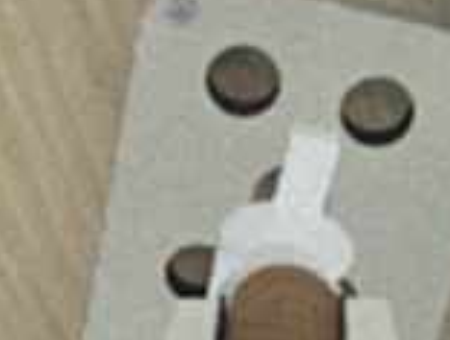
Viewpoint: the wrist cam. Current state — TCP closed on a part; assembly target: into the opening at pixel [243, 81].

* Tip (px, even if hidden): (289, 198)
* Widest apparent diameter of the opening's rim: 77 px
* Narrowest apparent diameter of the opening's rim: 72 px
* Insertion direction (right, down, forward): [0.02, -0.52, 0.86]
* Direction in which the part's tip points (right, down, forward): [0.02, -0.52, 0.86]
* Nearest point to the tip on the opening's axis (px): (231, 162)
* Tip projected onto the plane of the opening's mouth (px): (293, 114)

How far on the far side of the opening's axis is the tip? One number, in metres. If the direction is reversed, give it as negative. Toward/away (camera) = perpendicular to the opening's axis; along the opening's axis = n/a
+0.0041

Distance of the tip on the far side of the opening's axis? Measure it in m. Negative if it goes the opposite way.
+0.0041

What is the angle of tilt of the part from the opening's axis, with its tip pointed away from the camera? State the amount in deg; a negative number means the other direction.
0
